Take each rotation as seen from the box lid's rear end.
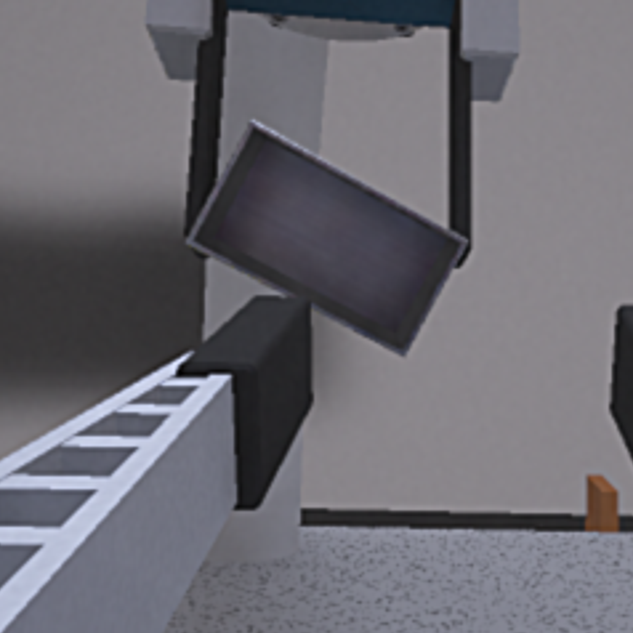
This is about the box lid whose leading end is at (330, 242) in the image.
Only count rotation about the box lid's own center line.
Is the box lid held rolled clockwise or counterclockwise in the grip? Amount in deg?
Counterclockwise, 26°
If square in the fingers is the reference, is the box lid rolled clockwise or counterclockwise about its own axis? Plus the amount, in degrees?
Counterclockwise, 26°
